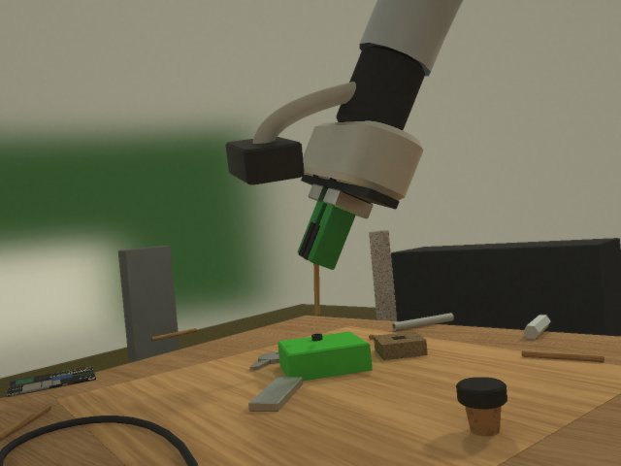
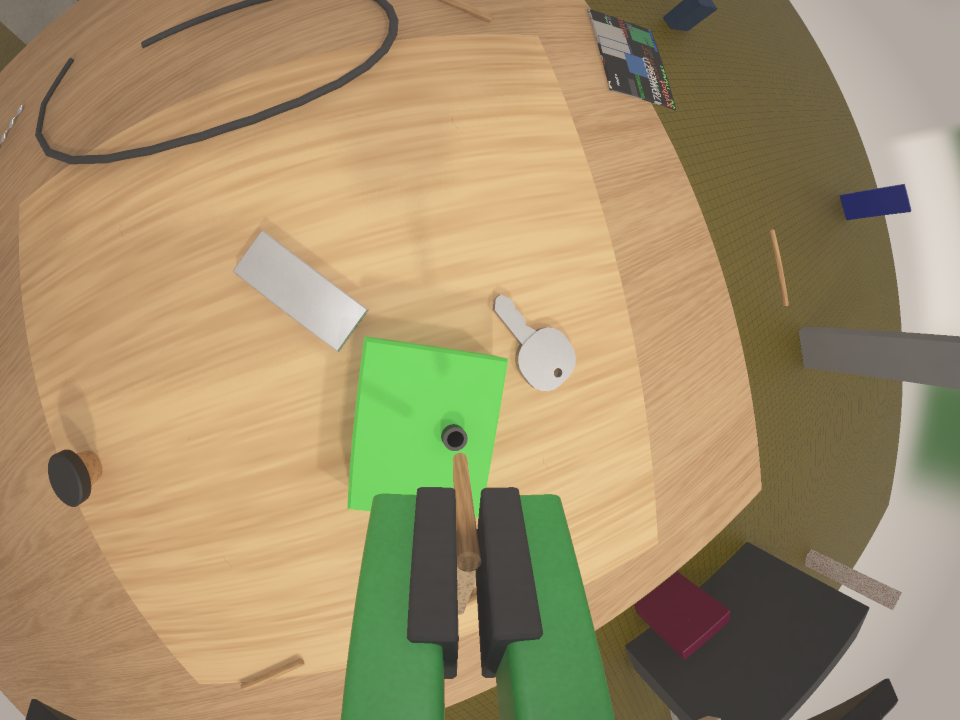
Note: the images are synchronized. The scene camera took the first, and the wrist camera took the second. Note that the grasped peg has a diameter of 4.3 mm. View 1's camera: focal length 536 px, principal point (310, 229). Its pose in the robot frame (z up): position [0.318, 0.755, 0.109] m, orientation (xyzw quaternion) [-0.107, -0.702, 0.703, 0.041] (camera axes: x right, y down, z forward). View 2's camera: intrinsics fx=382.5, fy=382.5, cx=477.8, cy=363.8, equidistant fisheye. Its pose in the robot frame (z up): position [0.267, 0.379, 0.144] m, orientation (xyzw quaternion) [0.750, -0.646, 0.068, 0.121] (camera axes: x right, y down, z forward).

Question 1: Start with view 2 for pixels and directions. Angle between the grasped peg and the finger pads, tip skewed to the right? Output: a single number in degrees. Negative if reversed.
0

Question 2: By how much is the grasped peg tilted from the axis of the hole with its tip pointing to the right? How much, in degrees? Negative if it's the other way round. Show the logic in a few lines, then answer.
Tip at (460, 458)
50 mm back along its center line: (467, 555)
If it were straight, that would be at (521, 548)
The difference has a component of 52.9 px to the left
At about 5.61 px/mm, that's 52.9 / 5.61 = 9.4 mm
Its rear end leans asin(9.4 / 50) = 11° that way, so its tip points to the right
Answer: +11

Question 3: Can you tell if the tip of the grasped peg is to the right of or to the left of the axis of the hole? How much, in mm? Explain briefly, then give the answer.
Tip at (460, 458), hole at (455, 439)
Gap along the axis ≈ 15.9 mm
Pushed straight in, it lands at (449, 443)
Its miss has a component of 5.9 px to the left
Scale that way ≈ 2.96 px/mm
Offset = 5.9 / 2.96 = 2.0 mm
Answer: 2.0 mm left

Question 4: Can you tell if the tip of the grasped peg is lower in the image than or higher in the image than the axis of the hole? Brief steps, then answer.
Tip at (460, 458), hole at (455, 439)
Gap along the axis ≈ 15.9 mm
Pushed straight in, it lands at (449, 443)
Its miss has a component of 3.4 px toward the bottom of the picture
Scale that way ≈ 2.87 px/mm
Offset = 3.4 / 2.87 = 1.2 mm
Answer: Lower

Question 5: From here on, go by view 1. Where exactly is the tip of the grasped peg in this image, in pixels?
(317, 314)

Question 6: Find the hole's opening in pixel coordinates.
(316, 334)

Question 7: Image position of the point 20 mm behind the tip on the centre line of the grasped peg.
(316, 289)

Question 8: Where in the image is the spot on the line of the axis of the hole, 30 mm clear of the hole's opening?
(313, 296)

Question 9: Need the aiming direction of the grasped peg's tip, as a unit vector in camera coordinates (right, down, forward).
[0.02, 0.98, 0.18]

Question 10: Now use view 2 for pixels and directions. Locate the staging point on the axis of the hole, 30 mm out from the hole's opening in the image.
(479, 471)

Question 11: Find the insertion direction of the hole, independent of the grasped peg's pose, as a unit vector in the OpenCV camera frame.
[-0.26, -0.09, 0.96]

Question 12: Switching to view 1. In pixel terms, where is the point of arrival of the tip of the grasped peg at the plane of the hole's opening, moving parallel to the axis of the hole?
(319, 334)
